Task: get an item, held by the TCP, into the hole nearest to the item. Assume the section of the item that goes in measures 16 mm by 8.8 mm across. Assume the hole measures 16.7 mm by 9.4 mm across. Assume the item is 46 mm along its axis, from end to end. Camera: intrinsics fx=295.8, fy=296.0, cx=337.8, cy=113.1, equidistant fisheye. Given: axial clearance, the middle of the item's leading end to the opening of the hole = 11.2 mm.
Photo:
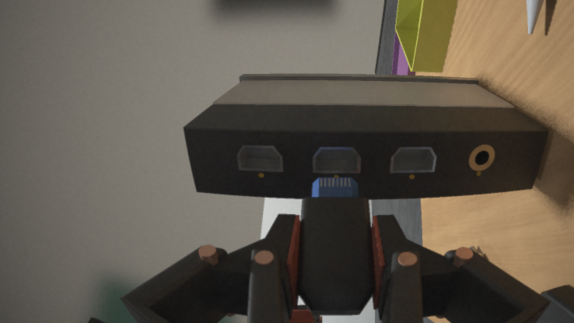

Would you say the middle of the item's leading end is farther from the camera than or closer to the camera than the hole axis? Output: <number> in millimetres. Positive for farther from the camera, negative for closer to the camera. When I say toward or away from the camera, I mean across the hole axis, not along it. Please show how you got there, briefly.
Tip at (335, 184), hole at (336, 160)
Gap along the axis ≈ 11.2 mm
Pushed straight in, it lands at (335, 169)
Its miss has a component of 8.7 px farther from the camera
Scale that way ≈ 2.25 px/mm
Offset = 8.7 / 2.25 = 3.9 mm
Answer: 3.9
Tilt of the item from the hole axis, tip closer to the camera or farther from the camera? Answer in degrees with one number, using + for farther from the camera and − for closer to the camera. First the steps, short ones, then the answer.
Tip at (335, 184)
30 mm back along its center line: (335, 263)
If it were straight, that would be at (334, 241)
The difference has a component of 26.9 px farther from the camera
At about 2.35 px/mm, that's 26.9 / 2.35 = 11.4 mm
Its back end leans asin(11.4 / 30) = 22° that way, so its tip points closer to the camera
Answer: -22
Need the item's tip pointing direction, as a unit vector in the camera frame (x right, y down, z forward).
[-0.01, -0.66, 0.75]
